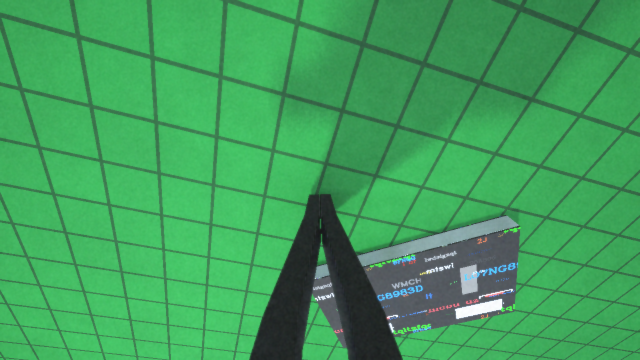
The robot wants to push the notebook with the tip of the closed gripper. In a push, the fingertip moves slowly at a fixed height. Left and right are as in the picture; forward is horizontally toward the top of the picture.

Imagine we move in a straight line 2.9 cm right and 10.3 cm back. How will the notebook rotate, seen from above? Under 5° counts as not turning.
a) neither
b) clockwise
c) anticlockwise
c
